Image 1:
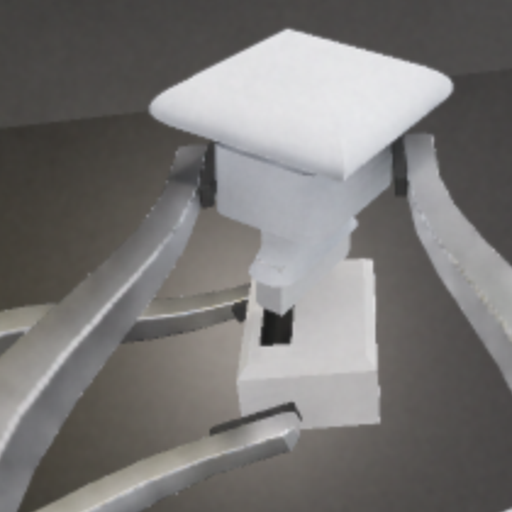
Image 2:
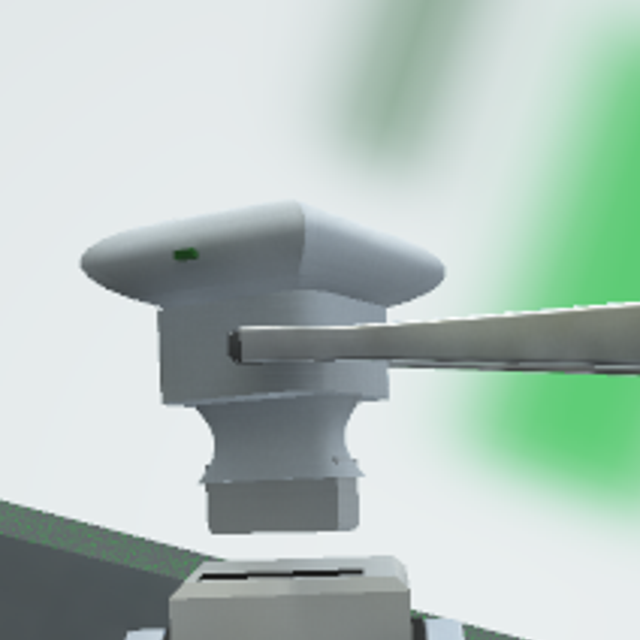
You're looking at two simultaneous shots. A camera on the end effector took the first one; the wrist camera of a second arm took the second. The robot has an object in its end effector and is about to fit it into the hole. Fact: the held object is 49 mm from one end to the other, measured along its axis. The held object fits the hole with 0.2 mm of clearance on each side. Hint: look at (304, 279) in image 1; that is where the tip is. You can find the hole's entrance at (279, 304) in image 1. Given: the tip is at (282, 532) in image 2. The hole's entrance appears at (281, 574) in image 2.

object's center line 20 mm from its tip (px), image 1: (306, 198)
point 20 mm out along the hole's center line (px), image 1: (270, 225)
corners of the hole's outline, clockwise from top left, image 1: (268, 268), (297, 266), (291, 344), (259, 346)
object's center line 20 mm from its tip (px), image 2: (277, 408)
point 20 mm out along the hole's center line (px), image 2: (275, 448)
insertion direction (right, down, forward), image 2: [0.02, 0.99, 0.16]
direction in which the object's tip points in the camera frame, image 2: [0.04, 1.00, 0.07]
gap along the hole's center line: 6 mm
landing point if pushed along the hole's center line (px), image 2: (284, 569)
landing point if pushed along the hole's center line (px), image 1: (307, 302)
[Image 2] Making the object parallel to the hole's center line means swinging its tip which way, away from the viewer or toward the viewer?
away
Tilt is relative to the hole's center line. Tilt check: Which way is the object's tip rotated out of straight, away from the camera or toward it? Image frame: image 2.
The tip is rotated 5° toward the camera.
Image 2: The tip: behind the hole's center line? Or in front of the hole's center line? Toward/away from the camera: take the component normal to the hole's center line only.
behind
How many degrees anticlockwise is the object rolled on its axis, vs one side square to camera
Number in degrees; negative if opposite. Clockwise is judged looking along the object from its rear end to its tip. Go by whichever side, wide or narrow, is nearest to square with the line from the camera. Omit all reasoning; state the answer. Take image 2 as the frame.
-36
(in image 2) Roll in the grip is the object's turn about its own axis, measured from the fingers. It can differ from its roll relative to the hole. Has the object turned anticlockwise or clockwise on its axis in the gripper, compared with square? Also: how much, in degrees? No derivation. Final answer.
31° clockwise
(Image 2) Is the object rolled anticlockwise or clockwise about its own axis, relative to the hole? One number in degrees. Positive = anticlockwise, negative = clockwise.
-31
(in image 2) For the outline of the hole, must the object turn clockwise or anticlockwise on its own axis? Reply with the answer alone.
anticlockwise
